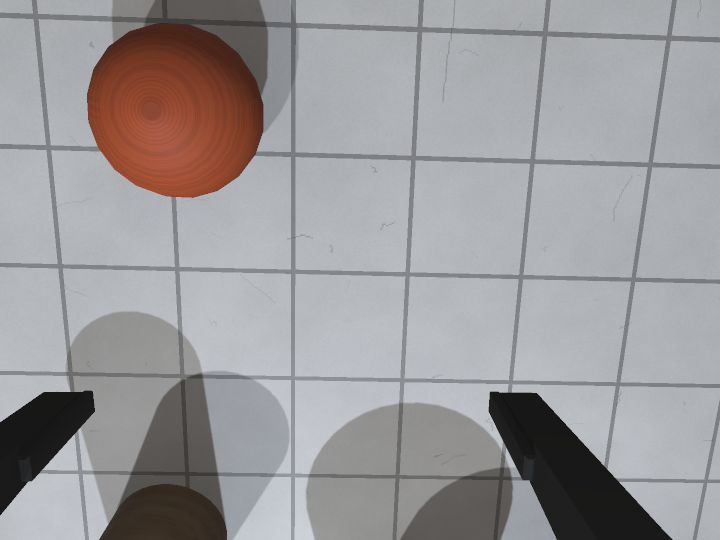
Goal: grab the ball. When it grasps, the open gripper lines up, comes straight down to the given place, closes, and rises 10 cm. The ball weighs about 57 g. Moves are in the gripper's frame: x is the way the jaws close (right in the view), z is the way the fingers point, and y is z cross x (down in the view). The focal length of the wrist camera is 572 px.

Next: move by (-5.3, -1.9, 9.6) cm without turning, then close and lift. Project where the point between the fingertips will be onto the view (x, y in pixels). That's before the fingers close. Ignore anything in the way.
(162, 219)

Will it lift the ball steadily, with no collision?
No.

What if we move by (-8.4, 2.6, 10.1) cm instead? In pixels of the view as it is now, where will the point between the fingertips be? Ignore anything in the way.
(89, 339)

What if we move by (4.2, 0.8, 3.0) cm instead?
(481, 374)

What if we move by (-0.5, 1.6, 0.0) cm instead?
(267, 474)

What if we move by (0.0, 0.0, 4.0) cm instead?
(308, 327)

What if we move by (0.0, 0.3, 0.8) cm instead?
(299, 395)

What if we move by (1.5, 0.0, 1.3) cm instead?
(371, 372)
